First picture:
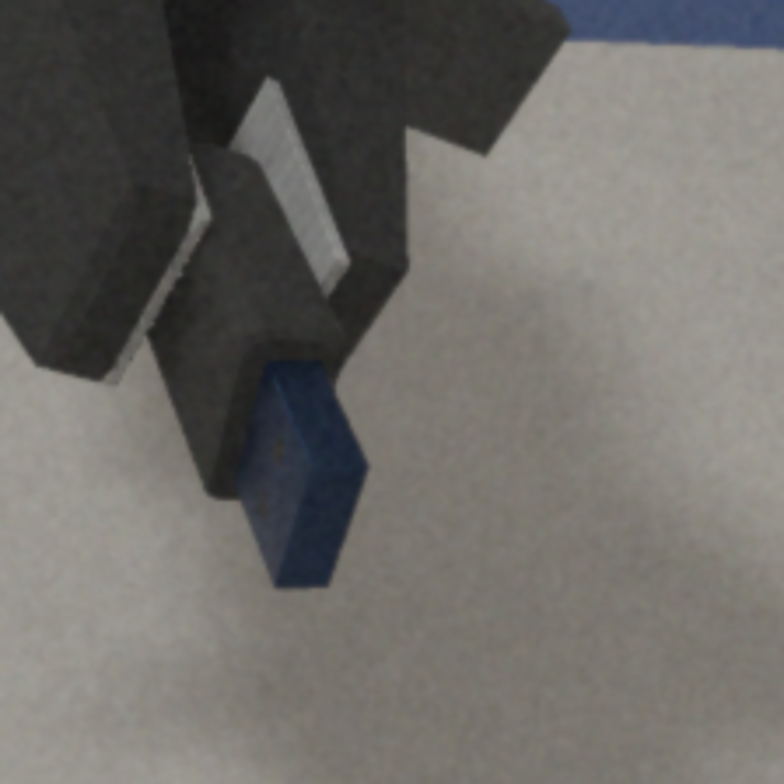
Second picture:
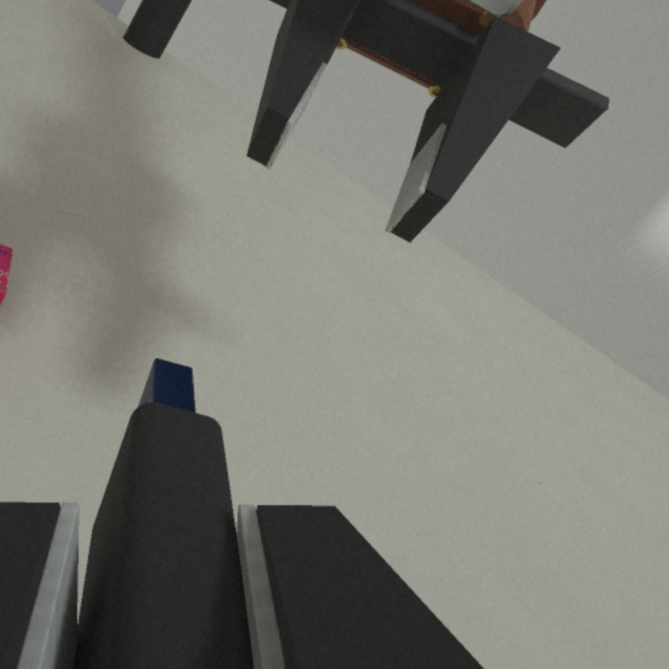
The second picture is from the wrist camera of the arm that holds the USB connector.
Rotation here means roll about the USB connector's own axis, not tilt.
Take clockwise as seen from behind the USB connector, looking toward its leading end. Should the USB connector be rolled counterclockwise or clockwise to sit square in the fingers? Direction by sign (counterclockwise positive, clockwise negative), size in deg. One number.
15
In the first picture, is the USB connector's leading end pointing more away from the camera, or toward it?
Toward
